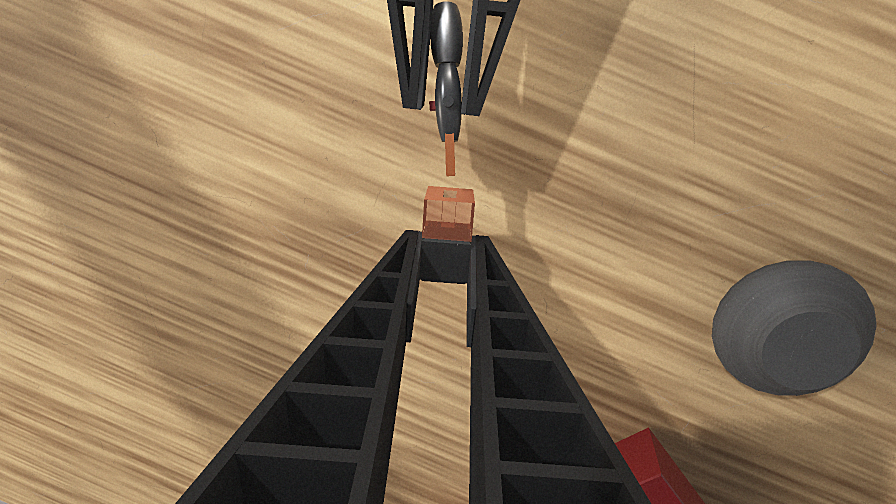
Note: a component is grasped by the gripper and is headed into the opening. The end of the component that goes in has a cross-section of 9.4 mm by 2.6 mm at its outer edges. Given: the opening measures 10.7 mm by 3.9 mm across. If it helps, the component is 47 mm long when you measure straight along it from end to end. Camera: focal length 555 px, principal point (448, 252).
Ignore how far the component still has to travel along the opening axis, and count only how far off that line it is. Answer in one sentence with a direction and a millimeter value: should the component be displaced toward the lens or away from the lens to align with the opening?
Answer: It should be displaced 2 mm toward the lens.
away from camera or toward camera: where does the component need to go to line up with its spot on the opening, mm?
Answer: toward camera, 2 mm
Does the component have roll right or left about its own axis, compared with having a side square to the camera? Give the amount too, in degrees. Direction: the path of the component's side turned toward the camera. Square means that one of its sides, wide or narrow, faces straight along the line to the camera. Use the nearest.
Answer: left, 1 deg
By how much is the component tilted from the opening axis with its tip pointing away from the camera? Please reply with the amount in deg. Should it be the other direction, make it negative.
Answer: -9
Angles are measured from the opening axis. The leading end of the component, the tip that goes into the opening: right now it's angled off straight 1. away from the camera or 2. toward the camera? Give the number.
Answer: 2
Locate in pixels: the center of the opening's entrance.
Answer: (450, 194)
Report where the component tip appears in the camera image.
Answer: (450, 176)
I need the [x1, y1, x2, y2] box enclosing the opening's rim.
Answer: [442, 190, 456, 198]
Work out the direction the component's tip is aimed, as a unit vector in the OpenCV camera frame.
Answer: [0.03, 0.99, 0.14]
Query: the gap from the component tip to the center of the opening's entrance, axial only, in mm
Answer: 5 mm
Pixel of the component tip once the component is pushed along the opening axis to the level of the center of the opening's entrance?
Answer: (449, 192)
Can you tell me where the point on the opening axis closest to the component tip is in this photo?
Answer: (451, 177)
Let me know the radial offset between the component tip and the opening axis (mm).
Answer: 2 mm
